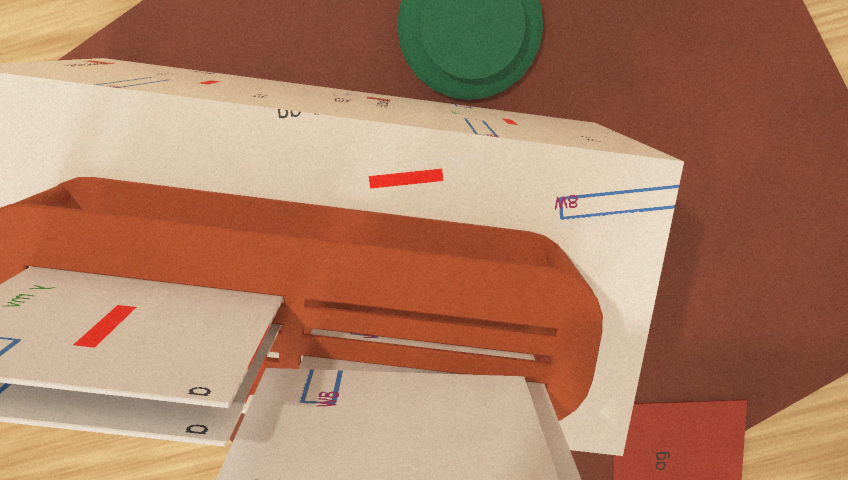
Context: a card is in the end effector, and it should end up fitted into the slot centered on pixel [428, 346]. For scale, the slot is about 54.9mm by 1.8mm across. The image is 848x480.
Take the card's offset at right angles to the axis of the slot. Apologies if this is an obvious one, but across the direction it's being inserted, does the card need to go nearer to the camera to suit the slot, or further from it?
nearer
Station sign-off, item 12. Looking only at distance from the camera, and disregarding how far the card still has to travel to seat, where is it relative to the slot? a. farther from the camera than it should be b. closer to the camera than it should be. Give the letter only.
a
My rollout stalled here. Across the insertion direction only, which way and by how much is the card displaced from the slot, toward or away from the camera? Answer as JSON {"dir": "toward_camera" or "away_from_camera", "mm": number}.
{"dir": "away_from_camera", "mm": 2.8}
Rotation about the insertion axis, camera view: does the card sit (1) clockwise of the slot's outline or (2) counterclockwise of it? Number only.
2
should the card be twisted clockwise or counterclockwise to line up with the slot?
clockwise
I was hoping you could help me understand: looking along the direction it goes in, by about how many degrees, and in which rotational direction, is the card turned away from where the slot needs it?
5° counterclockwise
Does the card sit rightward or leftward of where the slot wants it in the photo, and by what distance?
Leftward, 7.0 mm
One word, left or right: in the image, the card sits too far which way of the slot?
left
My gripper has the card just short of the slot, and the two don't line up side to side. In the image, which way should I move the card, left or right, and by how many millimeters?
Right, 7.0 mm
